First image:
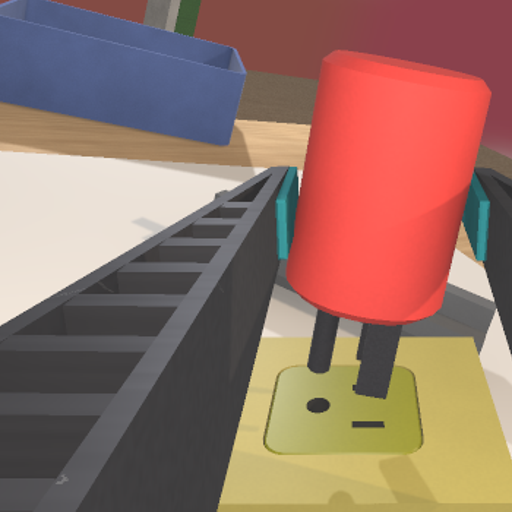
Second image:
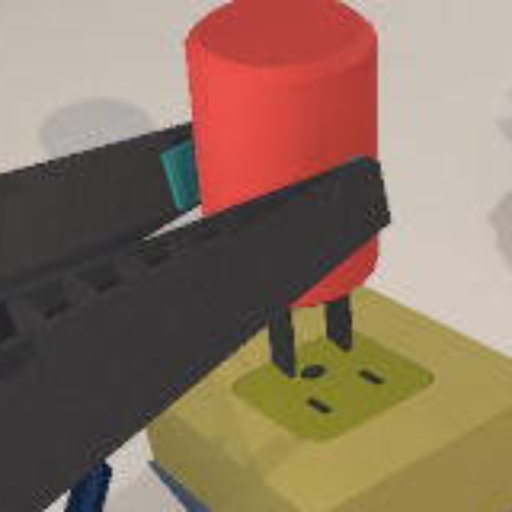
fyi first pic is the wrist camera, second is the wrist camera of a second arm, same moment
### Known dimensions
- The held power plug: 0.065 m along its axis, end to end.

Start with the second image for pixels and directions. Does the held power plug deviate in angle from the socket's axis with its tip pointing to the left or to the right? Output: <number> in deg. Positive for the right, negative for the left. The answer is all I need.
-7
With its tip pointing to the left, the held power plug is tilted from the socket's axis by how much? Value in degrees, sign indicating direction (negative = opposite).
7
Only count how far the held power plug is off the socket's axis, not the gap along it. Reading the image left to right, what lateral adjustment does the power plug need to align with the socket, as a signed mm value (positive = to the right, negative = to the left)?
+4.8 mm
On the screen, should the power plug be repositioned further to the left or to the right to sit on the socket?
It should be repositioned further to the right.
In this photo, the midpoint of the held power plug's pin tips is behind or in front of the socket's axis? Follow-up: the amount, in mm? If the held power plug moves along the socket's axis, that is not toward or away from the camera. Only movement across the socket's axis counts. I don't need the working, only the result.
3.1 mm in front
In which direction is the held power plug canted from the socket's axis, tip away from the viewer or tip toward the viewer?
Away
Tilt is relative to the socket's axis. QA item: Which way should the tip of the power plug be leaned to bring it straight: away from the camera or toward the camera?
The tip should be leaned 8° toward the camera.
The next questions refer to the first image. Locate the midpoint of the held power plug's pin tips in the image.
x=345, y=373
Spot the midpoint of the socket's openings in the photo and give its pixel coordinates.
x=344, y=405
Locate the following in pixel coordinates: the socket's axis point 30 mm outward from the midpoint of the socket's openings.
x=344, y=282
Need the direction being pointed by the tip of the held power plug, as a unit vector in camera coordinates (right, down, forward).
[-0.19, 0.96, 0.22]
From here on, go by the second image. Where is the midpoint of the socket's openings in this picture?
x=330, y=382
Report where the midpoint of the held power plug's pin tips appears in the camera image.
x=296, y=344
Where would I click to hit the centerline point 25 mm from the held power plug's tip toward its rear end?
x=290, y=234
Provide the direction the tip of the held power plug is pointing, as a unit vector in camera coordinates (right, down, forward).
[0.11, 0.77, 0.63]
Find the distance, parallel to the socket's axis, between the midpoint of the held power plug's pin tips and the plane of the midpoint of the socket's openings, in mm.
12.0 mm
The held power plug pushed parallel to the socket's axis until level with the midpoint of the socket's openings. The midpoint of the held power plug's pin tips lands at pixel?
x=307, y=395
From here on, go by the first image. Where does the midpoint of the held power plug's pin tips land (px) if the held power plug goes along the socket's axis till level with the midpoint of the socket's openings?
x=346, y=422
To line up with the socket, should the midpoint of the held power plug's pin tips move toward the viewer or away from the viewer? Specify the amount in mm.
5.8 mm away
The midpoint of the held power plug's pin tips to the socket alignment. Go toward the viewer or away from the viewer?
Away
